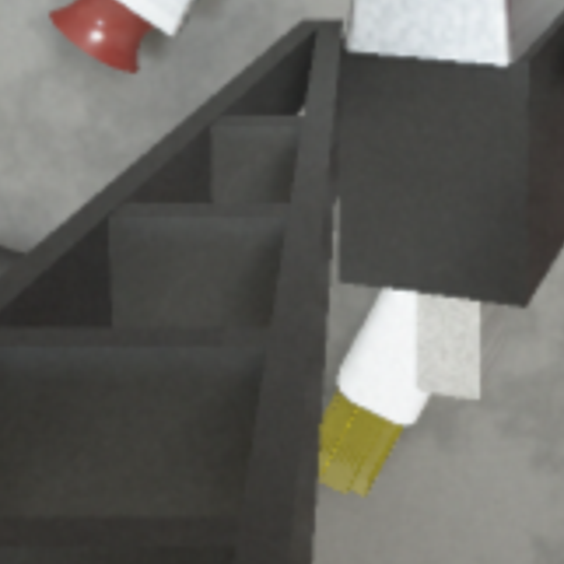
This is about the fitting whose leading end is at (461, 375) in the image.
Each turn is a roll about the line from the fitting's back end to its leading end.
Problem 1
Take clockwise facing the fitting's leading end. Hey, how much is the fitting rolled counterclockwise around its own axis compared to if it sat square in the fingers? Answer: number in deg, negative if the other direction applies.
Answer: 19.1

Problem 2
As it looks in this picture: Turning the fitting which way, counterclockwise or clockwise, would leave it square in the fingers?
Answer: Counterclockwise

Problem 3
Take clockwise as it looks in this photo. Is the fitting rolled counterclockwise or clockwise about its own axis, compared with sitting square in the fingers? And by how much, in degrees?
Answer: Clockwise, 19.1°

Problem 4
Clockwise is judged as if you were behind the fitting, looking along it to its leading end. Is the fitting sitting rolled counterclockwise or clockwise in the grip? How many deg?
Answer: Clockwise, 19.1°
